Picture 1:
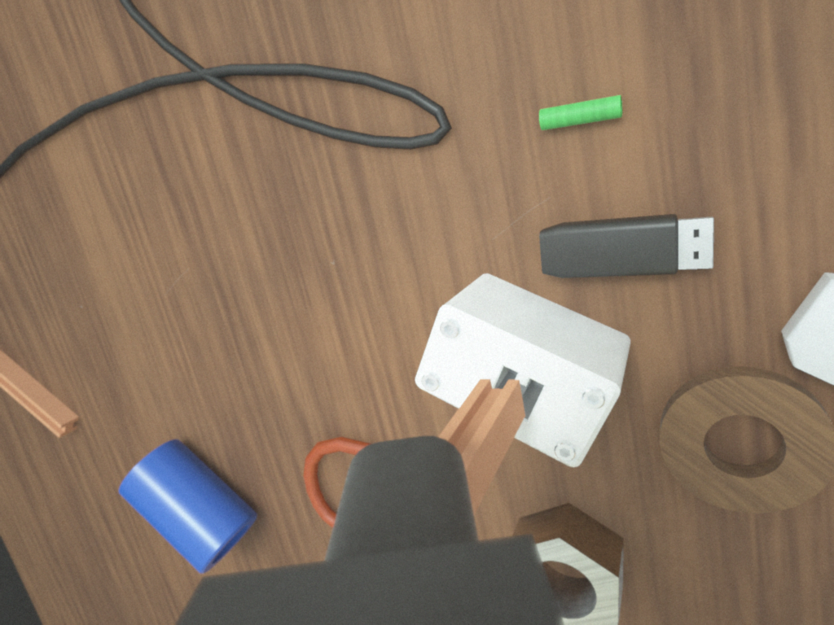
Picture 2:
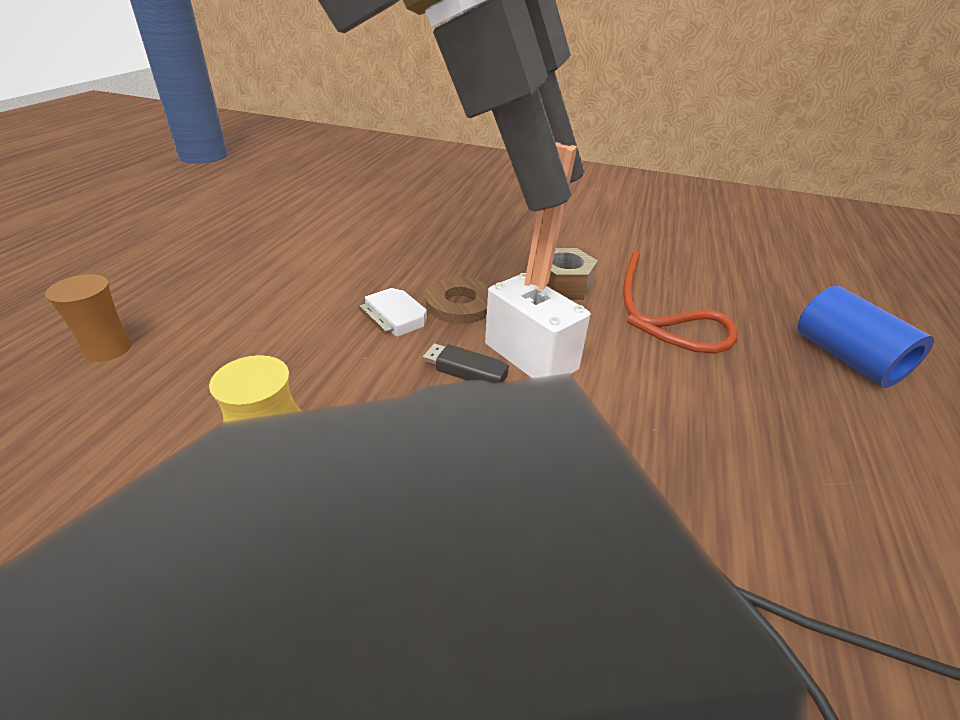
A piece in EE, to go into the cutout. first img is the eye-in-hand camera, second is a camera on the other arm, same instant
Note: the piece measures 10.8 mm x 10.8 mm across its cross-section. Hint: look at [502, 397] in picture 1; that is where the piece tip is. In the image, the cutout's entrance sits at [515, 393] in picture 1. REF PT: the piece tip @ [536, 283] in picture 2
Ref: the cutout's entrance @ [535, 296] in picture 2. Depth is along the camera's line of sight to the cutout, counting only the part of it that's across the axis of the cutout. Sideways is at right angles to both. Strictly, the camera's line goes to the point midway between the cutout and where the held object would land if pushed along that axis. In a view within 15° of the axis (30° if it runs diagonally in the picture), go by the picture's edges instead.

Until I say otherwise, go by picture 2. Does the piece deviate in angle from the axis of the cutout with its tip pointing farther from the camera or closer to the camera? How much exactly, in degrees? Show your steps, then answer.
If it were straight, the piece would be seen about 60° from end-on
It's seen about 64° from end-on
Its tail end leans 64 - 60 = 4° farther from the camera, so its tip points closer to the camera
=> 4° closer
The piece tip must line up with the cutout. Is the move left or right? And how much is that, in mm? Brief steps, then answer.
Tip at [536, 283], cutout at [535, 296]
Gap along the axis ≈ 10.3 mm
Pushed straight in, it lands at [534, 299]
Its miss has a component of 1.0 px left
Scale that way ≈ 1.81 px/mm
Offset = 1.0 / 1.81 = 0.6 mm
=> 0.6 mm right
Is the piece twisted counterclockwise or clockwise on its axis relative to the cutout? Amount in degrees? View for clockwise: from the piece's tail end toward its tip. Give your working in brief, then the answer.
Across its tip, its midline runs from [526, 280] to [545, 286]
Matched to the cutout, that would run from [529, 279] to [543, 287]
So it's rolled about 29° counterclockwise
=> 29° counterclockwise
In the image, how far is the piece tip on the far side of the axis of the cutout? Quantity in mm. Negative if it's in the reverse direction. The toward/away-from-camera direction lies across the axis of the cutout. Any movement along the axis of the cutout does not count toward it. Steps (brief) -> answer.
Picture 2: tip at [536, 283], cutout at [535, 296]
Picture 1: tip at [502, 397], cutout at [515, 393]
Let g be the gap along the axis, d the offset away from picture 2's camera, and s the offset to the right in picture 2
s ≈ -0.6 mm
In picture 2 it looks 6.8 mm out along the axis: 0.85 g + 0.52 d = 6.8
In picture 1 it looks -2.4 mm across the axis (right is positive): 0.73 d - 0.68 s = -2.4
Solving: g = 10.4 mm, d = -3.8 mm
=> -3.8
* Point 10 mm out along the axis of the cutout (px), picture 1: [505, 409]
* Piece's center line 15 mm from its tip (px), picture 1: [483, 428]
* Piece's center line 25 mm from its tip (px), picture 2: [545, 240]
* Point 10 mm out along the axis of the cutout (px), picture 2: [537, 280]
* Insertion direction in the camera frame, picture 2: [-0.04, 0.78, 0.63]
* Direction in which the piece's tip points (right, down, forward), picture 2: [-0.12, 0.81, 0.57]
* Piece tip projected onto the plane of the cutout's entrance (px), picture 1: [512, 381]
